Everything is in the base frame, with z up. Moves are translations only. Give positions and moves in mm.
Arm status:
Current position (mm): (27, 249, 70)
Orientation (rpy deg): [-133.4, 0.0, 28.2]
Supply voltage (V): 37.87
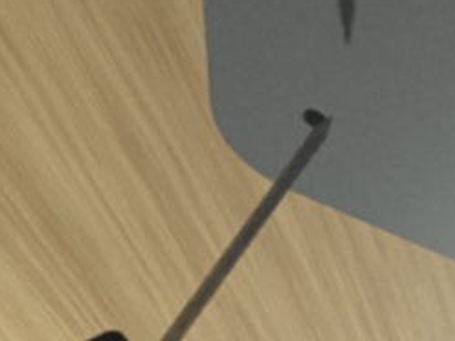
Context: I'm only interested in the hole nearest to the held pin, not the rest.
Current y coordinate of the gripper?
249

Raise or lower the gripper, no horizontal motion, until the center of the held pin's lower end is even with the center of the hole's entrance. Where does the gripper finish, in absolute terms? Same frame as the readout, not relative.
(27, 249, 66)
